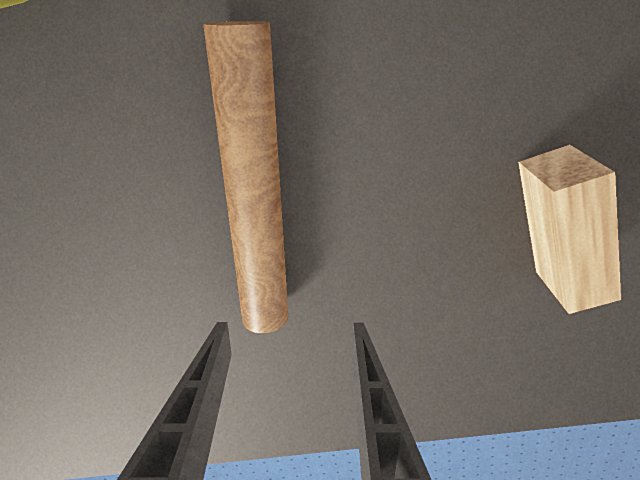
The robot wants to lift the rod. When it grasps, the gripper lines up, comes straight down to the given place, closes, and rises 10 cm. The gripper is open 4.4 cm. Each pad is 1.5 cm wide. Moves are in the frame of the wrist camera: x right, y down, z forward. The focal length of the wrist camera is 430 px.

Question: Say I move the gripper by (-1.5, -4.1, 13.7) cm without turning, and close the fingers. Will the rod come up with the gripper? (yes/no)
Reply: no

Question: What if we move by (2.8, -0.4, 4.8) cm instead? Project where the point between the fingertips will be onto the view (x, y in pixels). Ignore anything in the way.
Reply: (356, 306)

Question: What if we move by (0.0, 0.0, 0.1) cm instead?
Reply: (291, 338)
